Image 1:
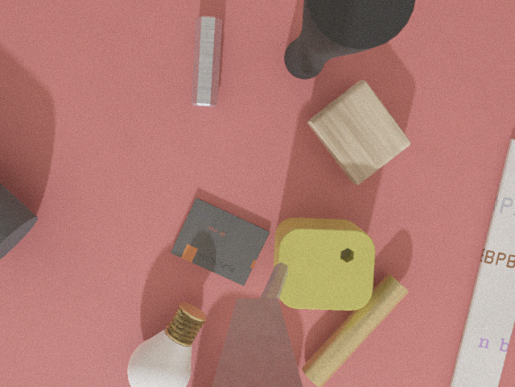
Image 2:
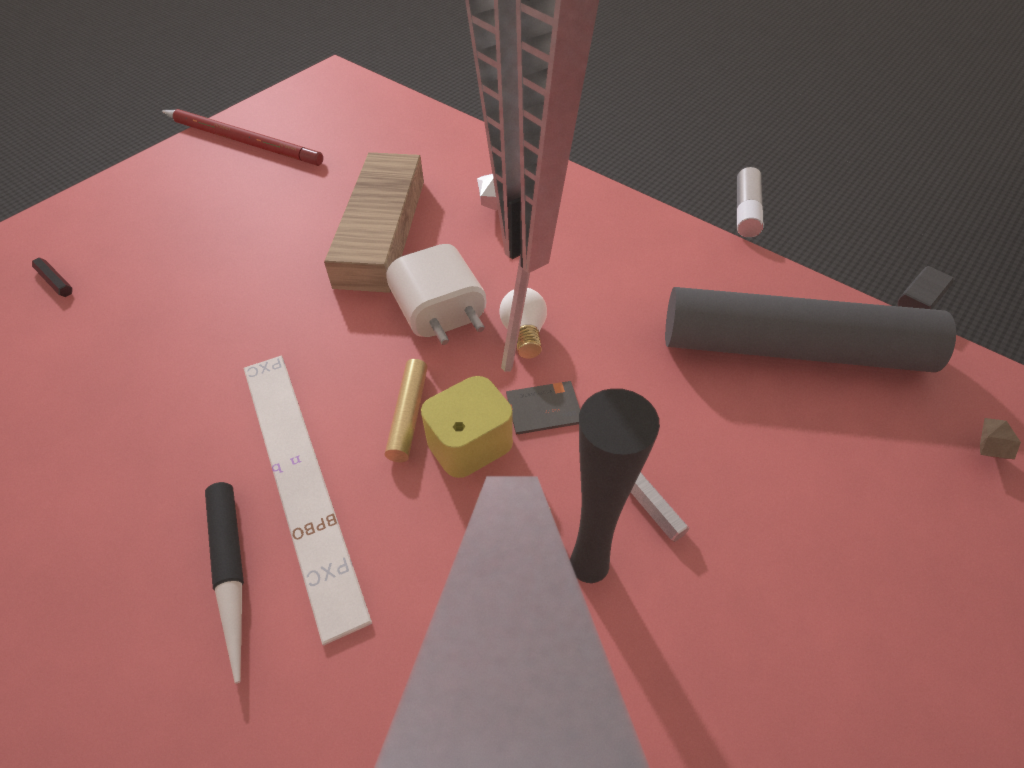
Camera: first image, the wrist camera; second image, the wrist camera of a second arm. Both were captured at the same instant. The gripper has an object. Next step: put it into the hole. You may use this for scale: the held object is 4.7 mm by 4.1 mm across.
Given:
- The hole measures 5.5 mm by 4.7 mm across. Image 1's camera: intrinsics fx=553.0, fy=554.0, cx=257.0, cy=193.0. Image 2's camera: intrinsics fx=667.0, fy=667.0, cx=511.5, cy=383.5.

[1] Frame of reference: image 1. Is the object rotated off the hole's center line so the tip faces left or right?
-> Right
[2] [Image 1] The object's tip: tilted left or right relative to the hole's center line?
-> Right
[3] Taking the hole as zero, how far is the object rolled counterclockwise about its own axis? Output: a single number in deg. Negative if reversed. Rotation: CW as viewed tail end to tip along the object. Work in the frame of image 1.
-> 3
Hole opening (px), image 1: [347, 255]
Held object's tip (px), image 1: [281, 269]
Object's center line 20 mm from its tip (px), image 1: [274, 286]
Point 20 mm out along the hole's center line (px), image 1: [359, 269]
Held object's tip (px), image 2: [506, 368]
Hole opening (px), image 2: [458, 426]
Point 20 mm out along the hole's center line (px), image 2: [455, 397]
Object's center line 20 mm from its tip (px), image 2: [513, 331]
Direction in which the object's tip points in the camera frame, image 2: [-0.13, 0.69, 0.72]
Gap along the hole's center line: 20.5 mm
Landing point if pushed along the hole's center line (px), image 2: [507, 398]
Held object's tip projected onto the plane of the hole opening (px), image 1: [277, 254]
